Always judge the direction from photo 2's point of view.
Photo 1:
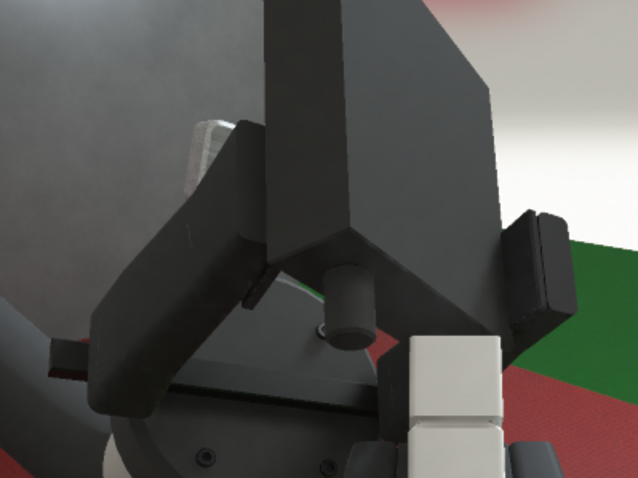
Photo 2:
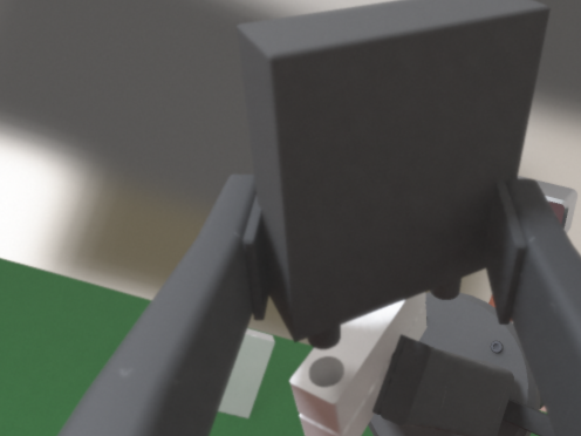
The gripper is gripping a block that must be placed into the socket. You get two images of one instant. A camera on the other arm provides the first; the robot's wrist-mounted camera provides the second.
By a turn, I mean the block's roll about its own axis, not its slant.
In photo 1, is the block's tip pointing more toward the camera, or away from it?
toward
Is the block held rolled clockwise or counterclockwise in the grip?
counterclockwise
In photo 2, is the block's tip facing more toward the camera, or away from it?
away
